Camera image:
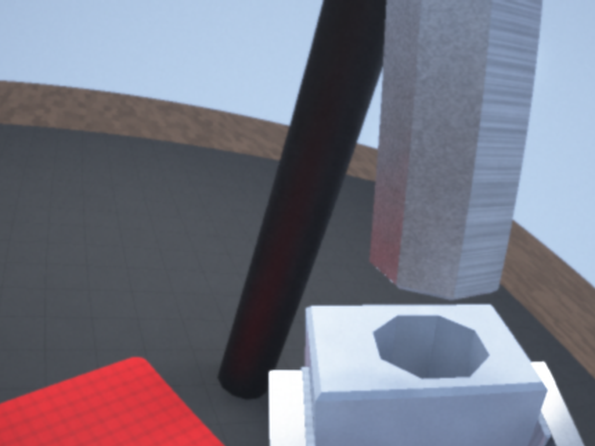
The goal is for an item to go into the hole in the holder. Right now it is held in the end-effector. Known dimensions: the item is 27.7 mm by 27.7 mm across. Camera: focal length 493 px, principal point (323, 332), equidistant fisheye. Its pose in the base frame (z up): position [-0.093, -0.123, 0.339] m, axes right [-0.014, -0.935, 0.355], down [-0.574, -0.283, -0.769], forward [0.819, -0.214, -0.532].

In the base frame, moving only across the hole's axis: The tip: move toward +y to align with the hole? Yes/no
No
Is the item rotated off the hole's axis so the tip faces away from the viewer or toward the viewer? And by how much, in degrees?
0 degrees
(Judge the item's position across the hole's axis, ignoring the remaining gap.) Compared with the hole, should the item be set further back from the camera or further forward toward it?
Further back
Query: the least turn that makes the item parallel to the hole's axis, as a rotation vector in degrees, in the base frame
[0, 0, 0]
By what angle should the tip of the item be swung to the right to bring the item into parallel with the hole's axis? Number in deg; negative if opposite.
0
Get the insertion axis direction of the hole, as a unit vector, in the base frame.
[-0.04, -0.33, -0.94]
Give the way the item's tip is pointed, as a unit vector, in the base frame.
[-0.03, -0.33, -0.94]
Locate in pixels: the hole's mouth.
(431, 343)
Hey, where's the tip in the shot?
(437, 269)
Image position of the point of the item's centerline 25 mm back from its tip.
(452, 157)
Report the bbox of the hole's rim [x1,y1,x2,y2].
[373, 314, 487, 378]
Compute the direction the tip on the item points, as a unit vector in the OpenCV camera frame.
[-0.03, 0.84, 0.55]
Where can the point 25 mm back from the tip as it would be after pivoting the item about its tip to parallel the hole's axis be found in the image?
(452, 156)
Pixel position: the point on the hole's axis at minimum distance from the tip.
(445, 257)
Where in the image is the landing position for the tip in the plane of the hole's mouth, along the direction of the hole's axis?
(422, 359)
